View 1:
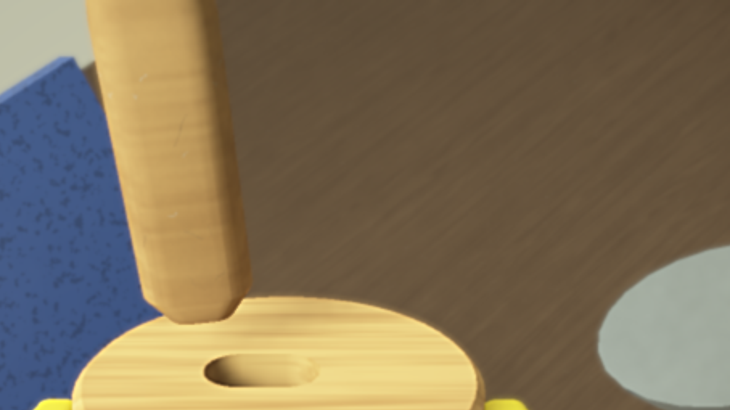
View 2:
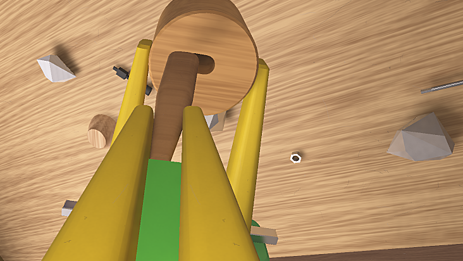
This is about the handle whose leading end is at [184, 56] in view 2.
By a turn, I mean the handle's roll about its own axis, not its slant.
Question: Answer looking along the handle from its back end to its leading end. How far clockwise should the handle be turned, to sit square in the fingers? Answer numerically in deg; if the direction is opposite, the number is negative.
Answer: -3
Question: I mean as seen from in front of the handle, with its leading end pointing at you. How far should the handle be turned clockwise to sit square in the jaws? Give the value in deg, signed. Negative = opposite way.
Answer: 3
